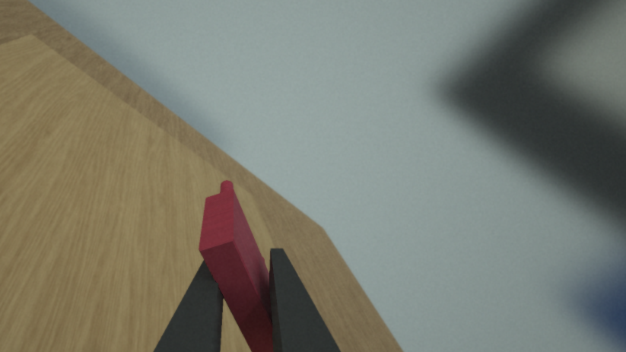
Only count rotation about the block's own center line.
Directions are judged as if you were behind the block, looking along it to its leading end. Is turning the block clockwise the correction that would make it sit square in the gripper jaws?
yes
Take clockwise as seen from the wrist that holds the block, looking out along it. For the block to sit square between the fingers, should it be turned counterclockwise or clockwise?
clockwise
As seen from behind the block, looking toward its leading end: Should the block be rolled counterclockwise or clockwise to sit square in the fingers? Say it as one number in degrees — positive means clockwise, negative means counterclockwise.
19
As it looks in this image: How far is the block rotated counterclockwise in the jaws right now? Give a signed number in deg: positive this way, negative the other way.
19
